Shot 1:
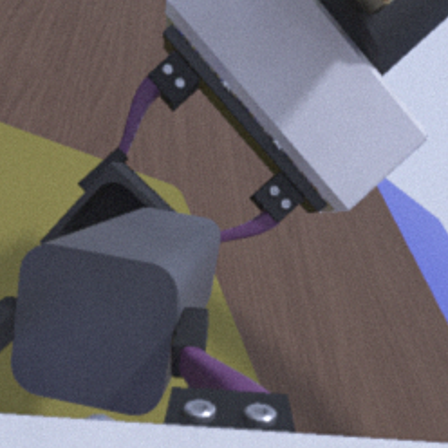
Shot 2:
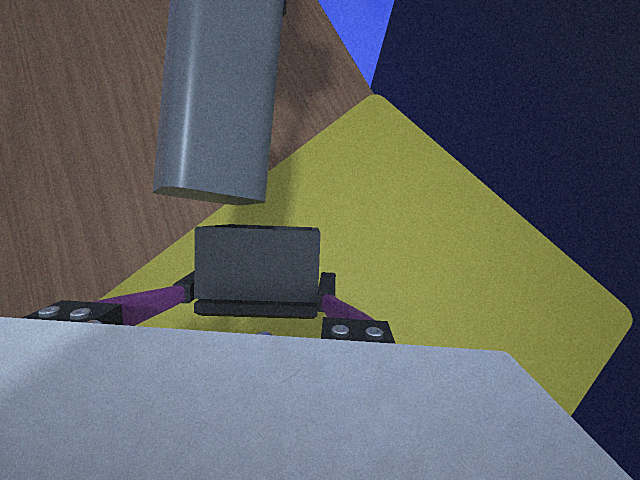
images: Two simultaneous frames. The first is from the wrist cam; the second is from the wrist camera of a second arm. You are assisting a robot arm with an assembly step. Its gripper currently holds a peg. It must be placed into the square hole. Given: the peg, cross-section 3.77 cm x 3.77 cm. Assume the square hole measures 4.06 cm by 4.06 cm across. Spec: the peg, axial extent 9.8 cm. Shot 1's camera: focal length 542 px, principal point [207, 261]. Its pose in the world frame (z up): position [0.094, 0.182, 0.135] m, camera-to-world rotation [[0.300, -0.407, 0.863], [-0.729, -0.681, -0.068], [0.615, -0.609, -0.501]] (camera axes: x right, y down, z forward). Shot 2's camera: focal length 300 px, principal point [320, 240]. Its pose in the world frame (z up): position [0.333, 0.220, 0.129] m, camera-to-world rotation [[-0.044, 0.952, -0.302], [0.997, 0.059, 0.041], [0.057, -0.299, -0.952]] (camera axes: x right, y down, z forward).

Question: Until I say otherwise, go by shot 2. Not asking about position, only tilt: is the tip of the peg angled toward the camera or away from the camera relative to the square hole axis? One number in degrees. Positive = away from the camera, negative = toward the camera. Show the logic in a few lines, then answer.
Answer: If it were straight, the peg would be seen about 93° from end-on
It's seen about 96° from end-on
Its back end leans 96 - 93 = 3° away from the camera, so its tip points toward the camera
Answer: -3
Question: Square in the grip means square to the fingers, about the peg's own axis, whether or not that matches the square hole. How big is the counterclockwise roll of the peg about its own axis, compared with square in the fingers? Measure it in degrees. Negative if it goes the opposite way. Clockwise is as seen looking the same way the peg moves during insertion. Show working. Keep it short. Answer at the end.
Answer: Across its tip, its midline runs from [156, 189] to [252, 204]
Square in the fingers, that would run from [157, 189] to [250, 204]
So it's rolled about 7° clockwise
Answer: -7
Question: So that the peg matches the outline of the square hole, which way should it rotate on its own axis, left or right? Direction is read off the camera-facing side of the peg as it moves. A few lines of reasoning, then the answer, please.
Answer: Across its tip, its midline runs from [156, 189] to [252, 204]
Matched to the square hole, that would run from [161, 193] to [255, 201]
So it's rolled about 34° right
Answer: Left
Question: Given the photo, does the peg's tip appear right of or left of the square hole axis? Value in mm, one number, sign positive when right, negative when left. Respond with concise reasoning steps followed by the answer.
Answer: Tip at [209, 197], square hole at [267, 227]
Gap along the axis ≈ 11.6 mm
Pushed straight in, it lands at [208, 226]
Its miss has a component of 58.7 px left
Scale that way ≈ 2.4 px/mm
Offset = 58.7 / 2.4 = 24.5 mm
Answer: -24.5
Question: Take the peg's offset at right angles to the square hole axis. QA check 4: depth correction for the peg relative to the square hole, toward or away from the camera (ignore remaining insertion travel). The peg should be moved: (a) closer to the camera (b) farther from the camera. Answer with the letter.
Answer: b
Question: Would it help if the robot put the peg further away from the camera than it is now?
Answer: Yes
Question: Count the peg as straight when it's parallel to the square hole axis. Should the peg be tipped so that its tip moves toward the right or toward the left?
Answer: Its tip should move toward the right.
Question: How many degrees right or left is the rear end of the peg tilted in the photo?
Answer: 4° right.
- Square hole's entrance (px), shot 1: [115, 240]
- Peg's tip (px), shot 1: [170, 257]
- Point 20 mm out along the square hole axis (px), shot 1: [105, 247]
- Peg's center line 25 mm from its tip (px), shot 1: [157, 270]
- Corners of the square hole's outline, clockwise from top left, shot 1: [111, 173], [181, 239], [118, 305], [49, 241]
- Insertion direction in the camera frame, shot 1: [0.03, -0.17, 0.99]
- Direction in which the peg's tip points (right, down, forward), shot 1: [0.12, -0.18, 0.98]
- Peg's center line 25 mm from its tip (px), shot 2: [214, 136]
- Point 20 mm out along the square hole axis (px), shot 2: [268, 182]
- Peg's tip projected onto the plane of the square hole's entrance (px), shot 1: [173, 253]
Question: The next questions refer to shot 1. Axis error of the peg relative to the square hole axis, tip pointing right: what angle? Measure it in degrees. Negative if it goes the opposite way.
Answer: 5
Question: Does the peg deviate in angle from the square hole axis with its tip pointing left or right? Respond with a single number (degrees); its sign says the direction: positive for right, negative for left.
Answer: 5
